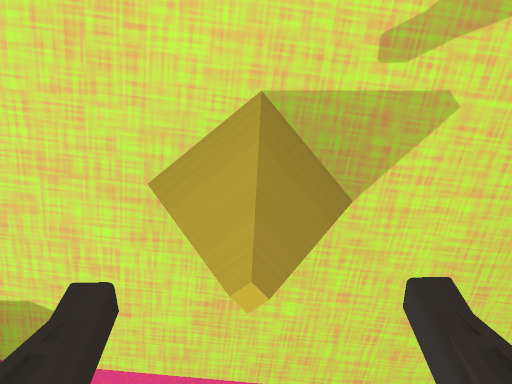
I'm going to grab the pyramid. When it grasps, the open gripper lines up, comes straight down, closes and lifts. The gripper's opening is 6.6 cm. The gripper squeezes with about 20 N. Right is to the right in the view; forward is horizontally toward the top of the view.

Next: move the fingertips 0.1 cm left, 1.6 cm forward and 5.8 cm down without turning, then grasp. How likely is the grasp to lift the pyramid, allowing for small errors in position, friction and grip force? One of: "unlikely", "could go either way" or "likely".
unlikely

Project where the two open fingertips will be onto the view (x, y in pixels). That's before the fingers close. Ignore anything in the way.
(154, 143) and (355, 140)

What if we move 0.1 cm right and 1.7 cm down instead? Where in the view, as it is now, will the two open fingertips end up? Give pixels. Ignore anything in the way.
(137, 255) and (387, 251)

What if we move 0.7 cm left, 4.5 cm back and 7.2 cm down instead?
(160, 272) and (319, 270)

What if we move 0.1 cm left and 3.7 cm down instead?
(145, 218) and (364, 215)

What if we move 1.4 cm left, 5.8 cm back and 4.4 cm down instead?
(132, 345) and (310, 343)
